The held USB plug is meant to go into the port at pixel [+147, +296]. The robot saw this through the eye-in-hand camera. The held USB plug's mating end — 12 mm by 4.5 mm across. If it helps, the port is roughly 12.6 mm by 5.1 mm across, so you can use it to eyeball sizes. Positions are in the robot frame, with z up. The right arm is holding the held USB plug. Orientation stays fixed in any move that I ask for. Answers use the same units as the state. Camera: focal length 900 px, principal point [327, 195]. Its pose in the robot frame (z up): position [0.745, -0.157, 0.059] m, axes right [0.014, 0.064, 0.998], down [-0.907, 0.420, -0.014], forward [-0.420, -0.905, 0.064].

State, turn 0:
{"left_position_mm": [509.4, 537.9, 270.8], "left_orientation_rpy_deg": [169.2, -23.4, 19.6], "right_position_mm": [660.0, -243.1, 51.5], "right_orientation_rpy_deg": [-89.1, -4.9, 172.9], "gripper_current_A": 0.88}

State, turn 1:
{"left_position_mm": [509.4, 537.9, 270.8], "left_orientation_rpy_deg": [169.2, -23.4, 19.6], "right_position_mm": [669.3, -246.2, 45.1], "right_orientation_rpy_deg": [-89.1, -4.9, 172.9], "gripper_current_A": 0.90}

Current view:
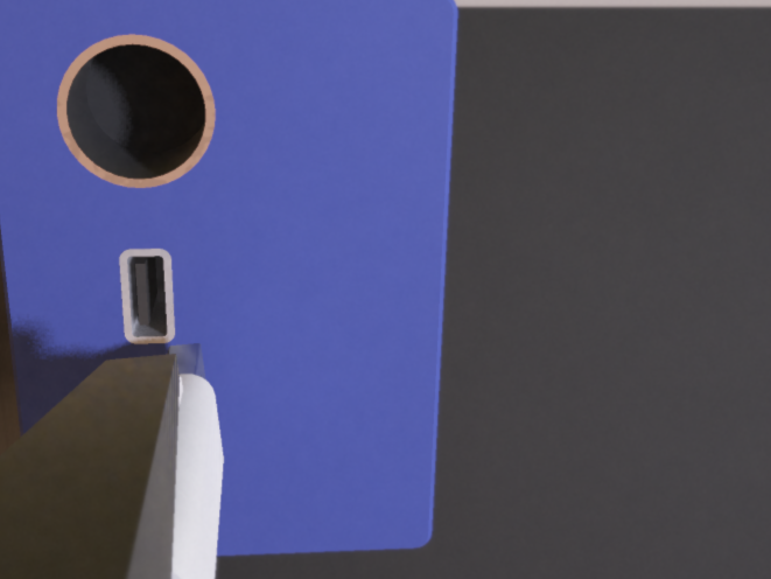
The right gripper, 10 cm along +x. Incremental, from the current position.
[100.0, 0.0, 0.0]
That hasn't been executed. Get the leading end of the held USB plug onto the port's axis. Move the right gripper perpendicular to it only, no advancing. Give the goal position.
[679.9, -247.5, 39.0]
